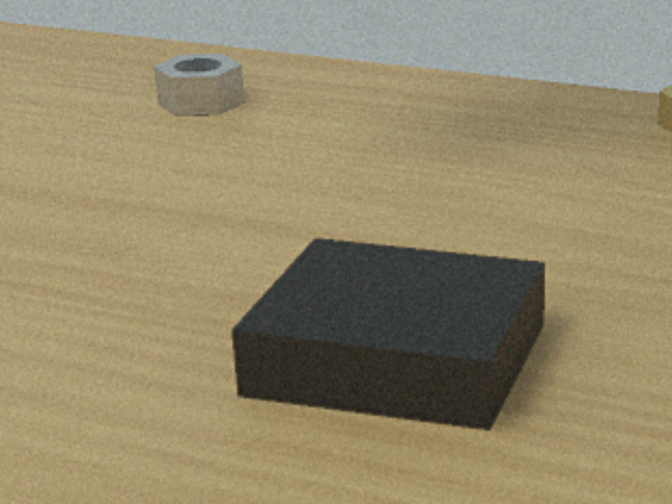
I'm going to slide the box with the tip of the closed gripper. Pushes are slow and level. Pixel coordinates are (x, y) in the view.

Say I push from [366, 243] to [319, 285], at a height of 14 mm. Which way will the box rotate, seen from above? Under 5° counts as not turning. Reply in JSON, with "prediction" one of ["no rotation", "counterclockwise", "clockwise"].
{"prediction": "counterclockwise"}
